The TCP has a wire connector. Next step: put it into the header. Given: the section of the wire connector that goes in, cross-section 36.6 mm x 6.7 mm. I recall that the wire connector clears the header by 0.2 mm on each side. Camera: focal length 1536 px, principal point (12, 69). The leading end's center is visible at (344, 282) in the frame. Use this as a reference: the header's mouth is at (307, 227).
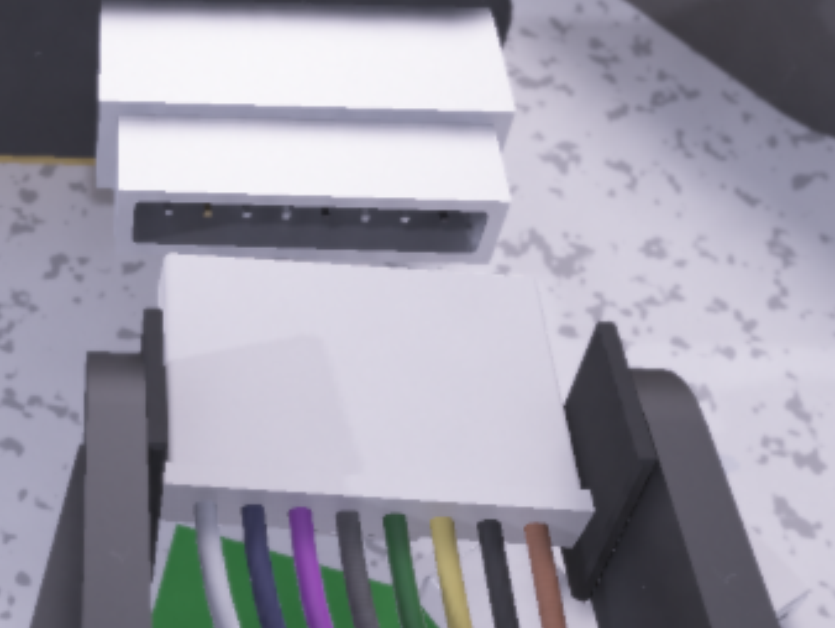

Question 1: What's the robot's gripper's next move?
Tilt the wire connector's tail end 3° closer to the camera, pivoting on its leading end. Roll it 3° counterclockwise, as seen from its tail end. Move the wire connector 3 mm left and 4 mm farther from the camera. Then guide it straight in.

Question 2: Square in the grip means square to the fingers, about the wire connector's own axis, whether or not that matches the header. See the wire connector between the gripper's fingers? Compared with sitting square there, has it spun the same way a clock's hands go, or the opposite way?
It has spun the same way as a clock's hands, by 3°.

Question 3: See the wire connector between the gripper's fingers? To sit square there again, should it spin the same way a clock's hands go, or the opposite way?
It should spin the opposite way to a clock's hands, by 3°.
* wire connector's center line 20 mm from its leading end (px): (365, 466)
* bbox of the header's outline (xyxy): [131, 201, 490, 254]
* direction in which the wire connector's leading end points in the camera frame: [0.05, -0.74, 0.67]
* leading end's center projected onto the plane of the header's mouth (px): (333, 201)
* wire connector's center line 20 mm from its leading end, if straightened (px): (367, 461)
